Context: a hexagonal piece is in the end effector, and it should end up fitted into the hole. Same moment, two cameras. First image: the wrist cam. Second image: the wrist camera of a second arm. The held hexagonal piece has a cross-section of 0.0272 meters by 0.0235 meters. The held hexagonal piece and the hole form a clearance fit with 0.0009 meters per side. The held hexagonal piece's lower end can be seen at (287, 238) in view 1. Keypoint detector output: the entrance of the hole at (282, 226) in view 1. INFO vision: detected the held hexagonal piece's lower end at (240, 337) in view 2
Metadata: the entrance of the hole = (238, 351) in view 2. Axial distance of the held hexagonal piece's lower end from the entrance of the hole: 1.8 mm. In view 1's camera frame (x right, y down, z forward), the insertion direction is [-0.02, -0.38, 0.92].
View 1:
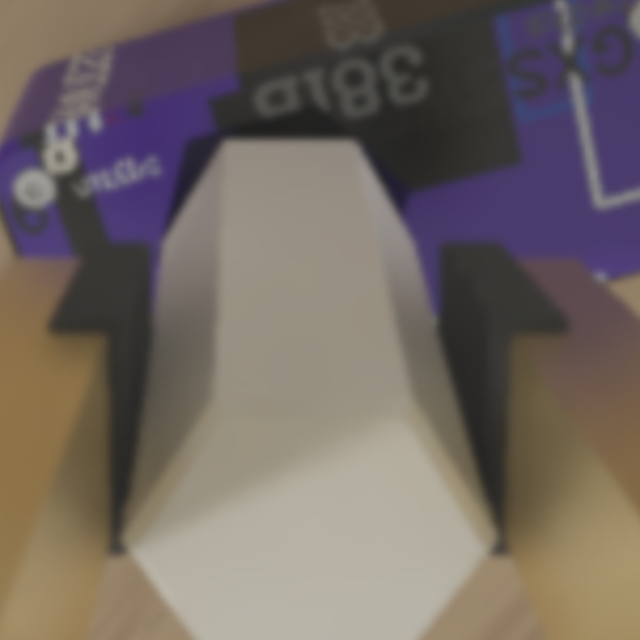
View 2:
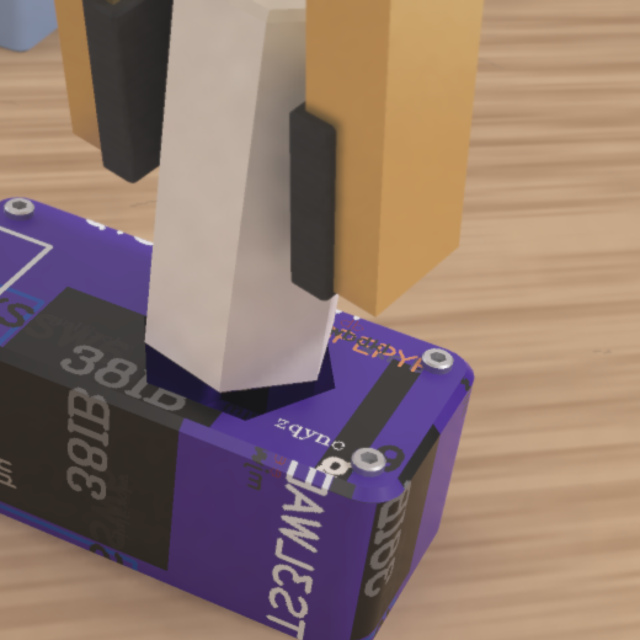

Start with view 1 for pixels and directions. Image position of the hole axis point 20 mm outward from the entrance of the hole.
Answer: (292, 308)

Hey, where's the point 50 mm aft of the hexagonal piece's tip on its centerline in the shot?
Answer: (307, 515)

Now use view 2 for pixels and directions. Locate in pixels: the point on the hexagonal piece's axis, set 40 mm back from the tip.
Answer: (276, 73)

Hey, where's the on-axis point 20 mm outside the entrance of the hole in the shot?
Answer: (251, 228)

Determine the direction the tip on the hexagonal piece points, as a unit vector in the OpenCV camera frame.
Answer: [-0.13, 0.73, 0.67]

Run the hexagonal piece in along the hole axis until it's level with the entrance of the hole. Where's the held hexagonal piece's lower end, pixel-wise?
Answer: (239, 348)

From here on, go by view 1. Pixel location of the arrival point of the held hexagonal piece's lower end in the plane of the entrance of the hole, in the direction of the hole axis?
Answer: (287, 232)

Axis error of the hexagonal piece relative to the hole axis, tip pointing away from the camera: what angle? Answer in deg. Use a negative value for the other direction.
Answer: 0

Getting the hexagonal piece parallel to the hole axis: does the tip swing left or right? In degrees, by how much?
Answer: Left, 1 deg

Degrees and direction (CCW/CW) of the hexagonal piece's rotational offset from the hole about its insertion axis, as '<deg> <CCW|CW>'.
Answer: 16 CW

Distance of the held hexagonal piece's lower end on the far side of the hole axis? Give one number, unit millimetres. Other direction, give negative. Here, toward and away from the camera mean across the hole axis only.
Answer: 0.8

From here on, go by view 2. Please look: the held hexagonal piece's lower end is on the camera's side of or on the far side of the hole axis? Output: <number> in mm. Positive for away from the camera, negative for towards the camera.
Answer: 0.9

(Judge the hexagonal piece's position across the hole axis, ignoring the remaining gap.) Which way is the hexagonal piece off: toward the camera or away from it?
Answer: Away from the camera, 0.9 mm.
